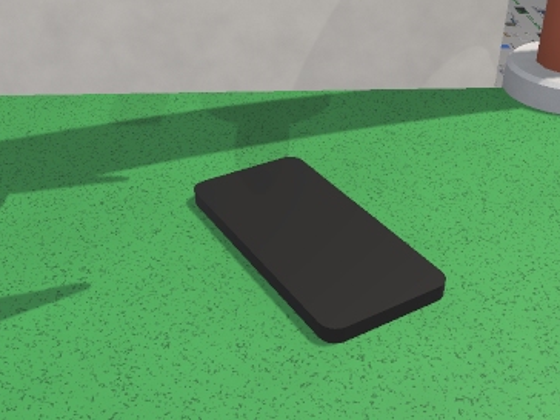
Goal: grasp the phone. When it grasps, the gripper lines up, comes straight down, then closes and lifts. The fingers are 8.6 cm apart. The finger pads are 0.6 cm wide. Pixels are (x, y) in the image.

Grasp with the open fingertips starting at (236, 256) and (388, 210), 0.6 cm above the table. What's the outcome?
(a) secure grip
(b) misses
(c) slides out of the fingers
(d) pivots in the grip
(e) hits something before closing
a
